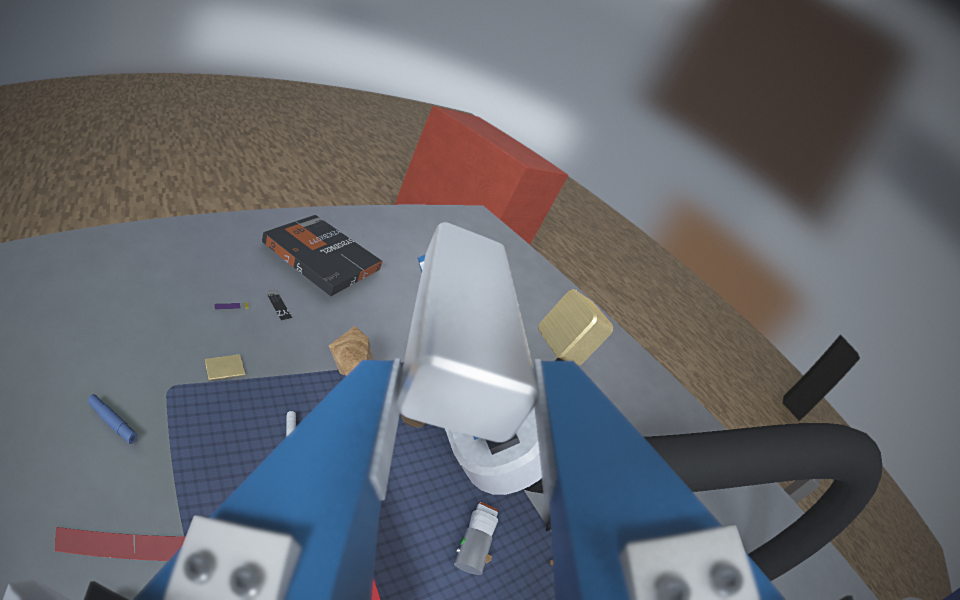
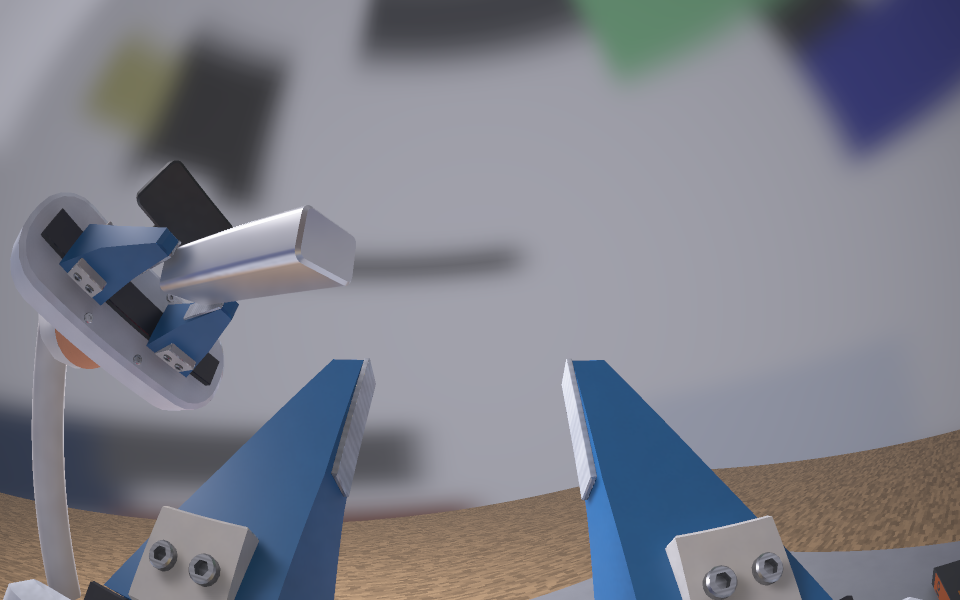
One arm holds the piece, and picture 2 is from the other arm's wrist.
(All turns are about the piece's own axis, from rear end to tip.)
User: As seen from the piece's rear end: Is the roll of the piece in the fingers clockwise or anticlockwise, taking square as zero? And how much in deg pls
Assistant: 24 degrees clockwise
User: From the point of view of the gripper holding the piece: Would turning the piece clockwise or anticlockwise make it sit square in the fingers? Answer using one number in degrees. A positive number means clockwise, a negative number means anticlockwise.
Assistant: -24
